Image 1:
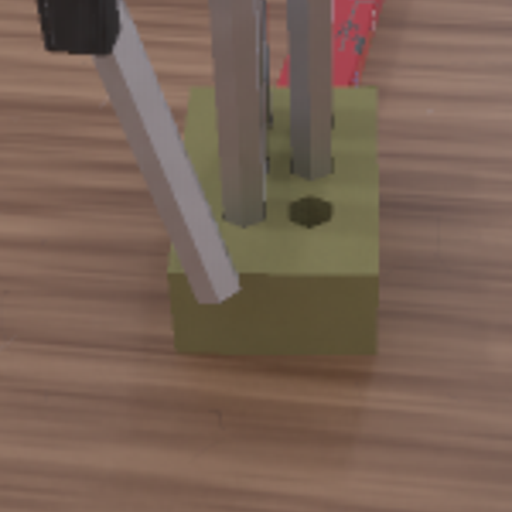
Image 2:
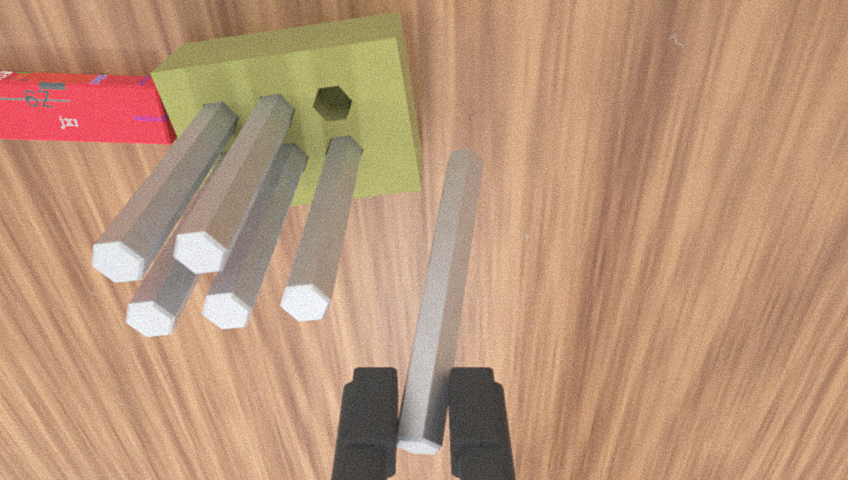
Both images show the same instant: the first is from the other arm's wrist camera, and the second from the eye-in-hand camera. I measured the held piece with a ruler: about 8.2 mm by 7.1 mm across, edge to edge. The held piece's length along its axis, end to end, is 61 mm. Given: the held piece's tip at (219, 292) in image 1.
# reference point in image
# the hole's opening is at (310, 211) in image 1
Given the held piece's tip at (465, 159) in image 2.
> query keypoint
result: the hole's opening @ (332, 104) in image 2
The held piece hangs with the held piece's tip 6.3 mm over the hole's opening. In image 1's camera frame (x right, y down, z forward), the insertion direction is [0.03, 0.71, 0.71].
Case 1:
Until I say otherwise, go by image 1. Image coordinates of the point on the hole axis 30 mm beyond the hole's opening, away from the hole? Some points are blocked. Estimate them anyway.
(307, 72)

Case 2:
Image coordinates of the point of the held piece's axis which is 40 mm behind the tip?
(127, 74)

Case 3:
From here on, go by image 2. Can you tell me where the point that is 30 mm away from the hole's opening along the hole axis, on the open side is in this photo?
(309, 172)

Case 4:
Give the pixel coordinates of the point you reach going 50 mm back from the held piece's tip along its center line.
(428, 380)

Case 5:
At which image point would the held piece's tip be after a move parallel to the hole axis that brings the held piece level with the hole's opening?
(464, 146)

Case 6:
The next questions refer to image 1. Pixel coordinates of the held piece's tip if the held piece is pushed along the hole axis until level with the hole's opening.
(221, 320)

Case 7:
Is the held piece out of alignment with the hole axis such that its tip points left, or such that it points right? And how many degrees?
right, 17 deg

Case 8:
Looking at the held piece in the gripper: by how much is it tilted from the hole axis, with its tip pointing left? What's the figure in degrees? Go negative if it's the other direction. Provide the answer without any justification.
-17

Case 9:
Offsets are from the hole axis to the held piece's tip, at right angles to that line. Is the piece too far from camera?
No

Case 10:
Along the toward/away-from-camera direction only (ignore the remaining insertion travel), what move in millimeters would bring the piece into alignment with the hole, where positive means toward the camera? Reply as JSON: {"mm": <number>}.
{"mm": -25.7}

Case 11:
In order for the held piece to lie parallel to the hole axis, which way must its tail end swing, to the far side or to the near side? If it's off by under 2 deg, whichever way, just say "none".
near side

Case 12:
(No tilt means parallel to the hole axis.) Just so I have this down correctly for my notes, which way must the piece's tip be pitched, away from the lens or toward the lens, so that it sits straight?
Away

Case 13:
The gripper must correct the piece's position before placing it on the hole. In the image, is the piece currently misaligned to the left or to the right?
To the left

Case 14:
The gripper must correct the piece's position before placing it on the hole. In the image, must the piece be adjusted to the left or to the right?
To the right

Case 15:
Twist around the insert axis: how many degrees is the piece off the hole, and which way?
9°, counterclockwise

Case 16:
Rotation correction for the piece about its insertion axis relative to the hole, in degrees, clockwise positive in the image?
+9

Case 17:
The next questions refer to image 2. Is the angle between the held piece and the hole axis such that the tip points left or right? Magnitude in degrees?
right, 7 deg

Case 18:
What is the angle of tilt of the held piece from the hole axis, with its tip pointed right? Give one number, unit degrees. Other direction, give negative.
7
